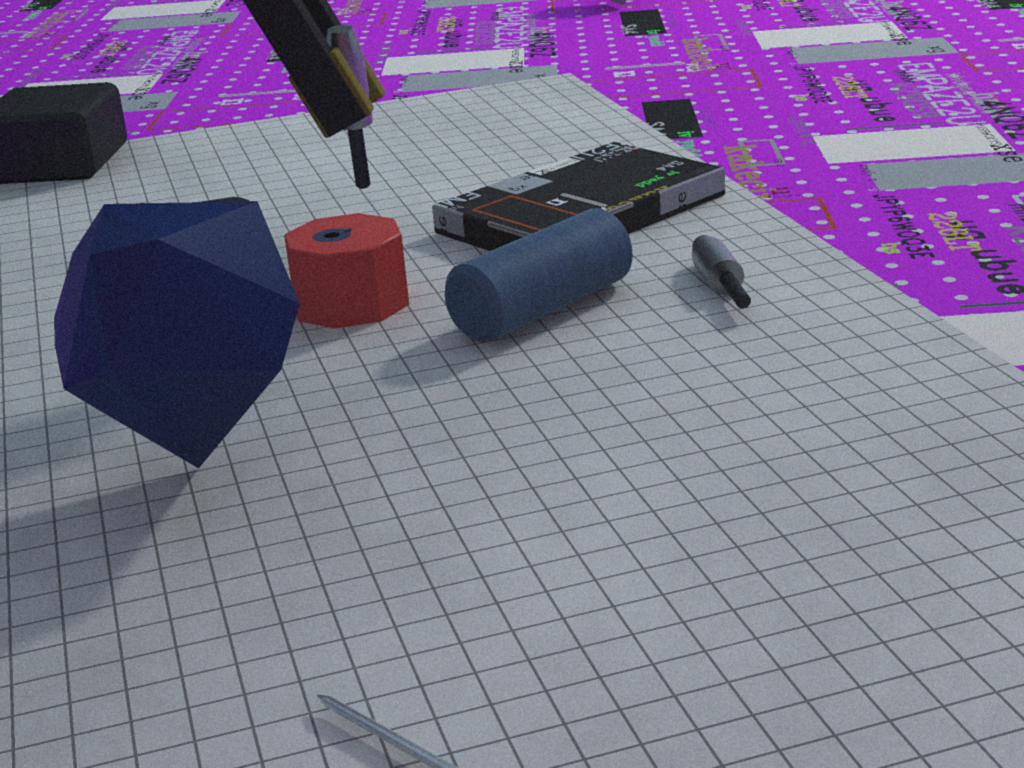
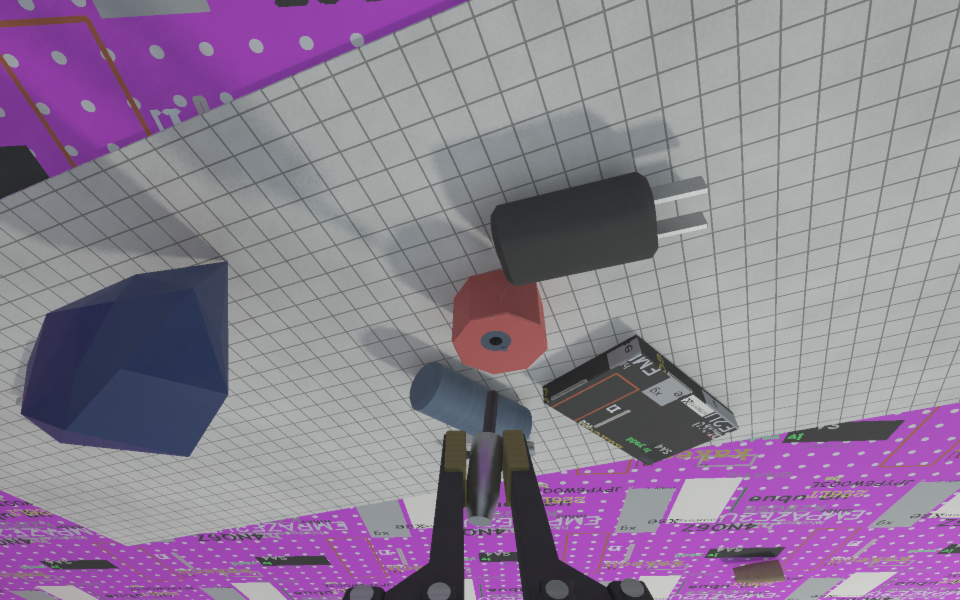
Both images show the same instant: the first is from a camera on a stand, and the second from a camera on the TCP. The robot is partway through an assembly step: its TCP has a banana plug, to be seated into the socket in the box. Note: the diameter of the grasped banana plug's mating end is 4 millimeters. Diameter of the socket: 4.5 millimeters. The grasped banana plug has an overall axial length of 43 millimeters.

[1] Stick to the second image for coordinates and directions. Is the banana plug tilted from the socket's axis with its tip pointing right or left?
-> Right
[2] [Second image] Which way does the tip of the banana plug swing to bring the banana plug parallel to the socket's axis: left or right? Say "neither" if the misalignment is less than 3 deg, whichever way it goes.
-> Left
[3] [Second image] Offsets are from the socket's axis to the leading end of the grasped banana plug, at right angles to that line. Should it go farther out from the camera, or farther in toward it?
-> Farther in toward the camera, 10.3 mm.
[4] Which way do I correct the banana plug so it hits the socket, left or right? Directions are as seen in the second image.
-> right
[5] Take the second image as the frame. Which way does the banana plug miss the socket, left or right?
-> left
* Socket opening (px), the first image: [331, 235]
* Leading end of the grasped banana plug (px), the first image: [363, 186]
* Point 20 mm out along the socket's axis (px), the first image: [322, 163]
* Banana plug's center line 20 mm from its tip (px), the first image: [352, 115]
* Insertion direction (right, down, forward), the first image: [0.07, 0.90, 0.42]
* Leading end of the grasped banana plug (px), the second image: [492, 392]
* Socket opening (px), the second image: [495, 341]
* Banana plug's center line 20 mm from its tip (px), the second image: [487, 446]
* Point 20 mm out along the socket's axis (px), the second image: [497, 390]
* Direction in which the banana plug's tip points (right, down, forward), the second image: [0.10, -0.70, 0.71]
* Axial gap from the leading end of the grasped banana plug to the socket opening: 13.5 mm
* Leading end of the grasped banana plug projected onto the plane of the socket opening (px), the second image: [492, 360]
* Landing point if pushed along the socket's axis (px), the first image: [369, 234]
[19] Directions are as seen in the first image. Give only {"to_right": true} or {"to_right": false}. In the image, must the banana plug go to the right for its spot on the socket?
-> {"to_right": false}
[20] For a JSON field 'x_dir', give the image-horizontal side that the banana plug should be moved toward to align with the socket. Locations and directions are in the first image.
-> left
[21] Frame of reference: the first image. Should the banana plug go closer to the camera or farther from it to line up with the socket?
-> Farther
